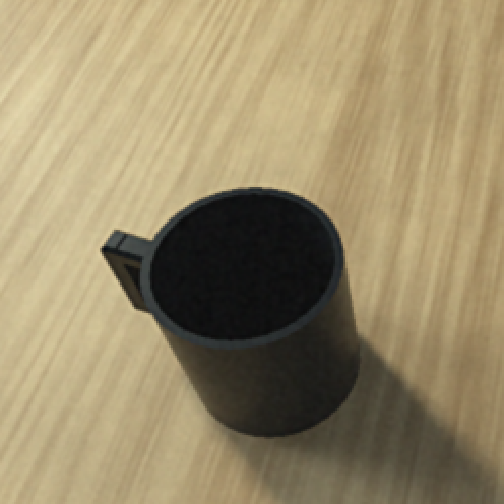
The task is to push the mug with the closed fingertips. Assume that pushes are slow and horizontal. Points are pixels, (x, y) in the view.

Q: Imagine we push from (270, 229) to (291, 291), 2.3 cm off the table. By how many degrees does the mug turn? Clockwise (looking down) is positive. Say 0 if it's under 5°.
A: 12

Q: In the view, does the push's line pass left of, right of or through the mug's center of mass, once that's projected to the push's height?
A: Right of it

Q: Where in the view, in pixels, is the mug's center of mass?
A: (253, 321)

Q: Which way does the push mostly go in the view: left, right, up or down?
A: down
